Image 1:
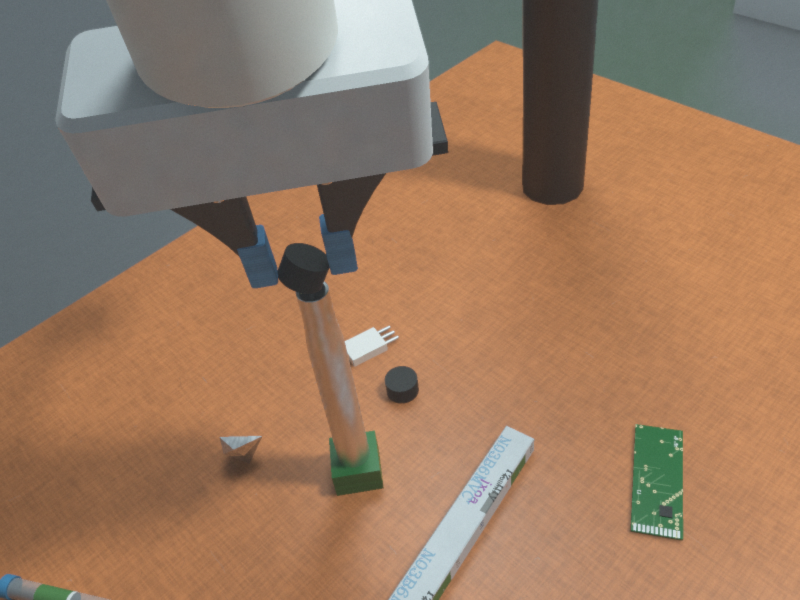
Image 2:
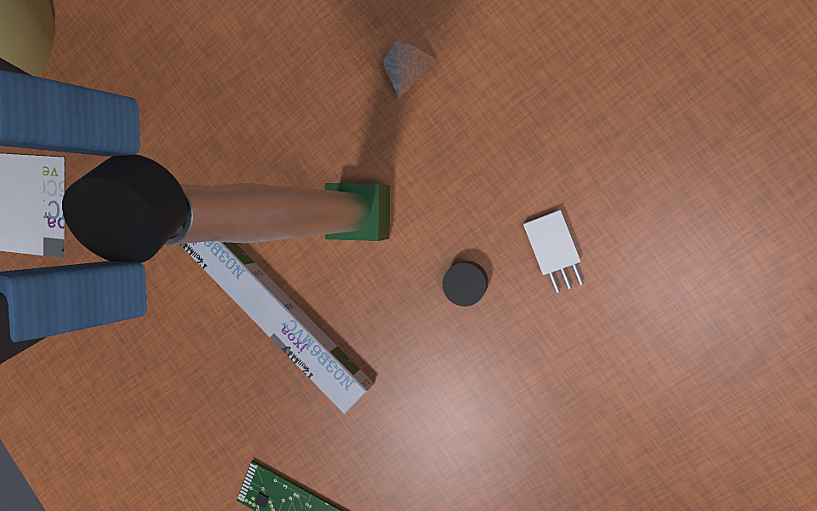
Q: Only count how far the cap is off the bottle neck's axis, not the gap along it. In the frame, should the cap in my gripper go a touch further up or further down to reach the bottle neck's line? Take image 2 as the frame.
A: down
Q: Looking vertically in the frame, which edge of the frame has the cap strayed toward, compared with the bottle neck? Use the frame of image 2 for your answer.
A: The top edge
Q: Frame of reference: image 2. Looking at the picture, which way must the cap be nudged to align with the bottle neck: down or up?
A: Down
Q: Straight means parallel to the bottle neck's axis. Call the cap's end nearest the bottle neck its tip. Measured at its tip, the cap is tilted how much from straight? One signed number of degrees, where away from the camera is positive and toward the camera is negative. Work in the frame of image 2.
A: +8°
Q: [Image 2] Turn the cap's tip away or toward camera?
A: toward
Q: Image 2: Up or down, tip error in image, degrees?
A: Up 28°
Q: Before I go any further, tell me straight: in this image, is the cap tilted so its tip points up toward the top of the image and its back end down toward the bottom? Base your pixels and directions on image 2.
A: Yes
